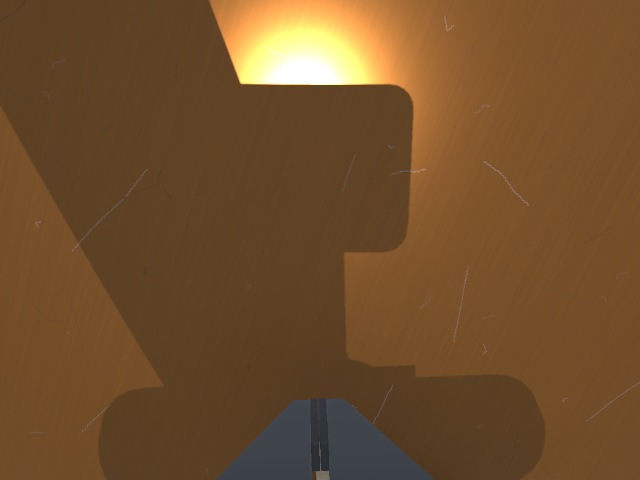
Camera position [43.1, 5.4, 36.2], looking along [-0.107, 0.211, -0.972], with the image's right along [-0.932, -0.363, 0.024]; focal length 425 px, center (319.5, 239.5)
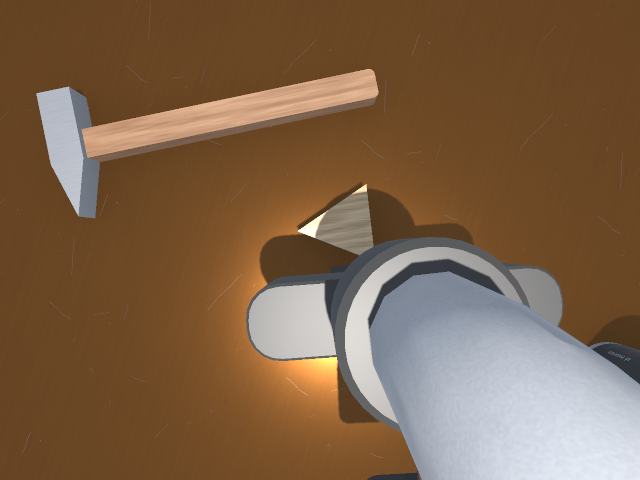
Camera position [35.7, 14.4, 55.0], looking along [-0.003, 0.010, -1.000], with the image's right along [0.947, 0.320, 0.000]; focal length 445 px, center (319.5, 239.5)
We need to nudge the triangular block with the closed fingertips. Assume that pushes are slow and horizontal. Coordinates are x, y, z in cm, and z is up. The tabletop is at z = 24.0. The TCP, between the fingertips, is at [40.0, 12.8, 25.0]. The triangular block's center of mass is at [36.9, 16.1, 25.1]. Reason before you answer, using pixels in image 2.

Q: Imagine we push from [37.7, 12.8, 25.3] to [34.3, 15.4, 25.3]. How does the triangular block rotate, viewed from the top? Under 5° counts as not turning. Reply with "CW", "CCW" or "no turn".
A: Center of mass: [345, 226]
Path: [341, 276] to [304, 223]
Looking along the push, its line passes 2.2 cm left of the center of mass.
Pushing on the left turns it clockwise.
Answer: CW
